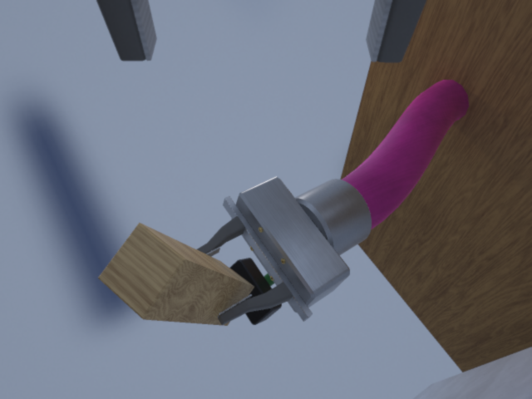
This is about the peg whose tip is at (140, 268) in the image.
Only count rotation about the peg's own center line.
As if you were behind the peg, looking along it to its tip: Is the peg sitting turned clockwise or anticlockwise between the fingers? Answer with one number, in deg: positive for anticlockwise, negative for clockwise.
-19
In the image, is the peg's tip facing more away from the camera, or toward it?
toward
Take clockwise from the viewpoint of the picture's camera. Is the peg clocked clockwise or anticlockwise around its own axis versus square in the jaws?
anticlockwise
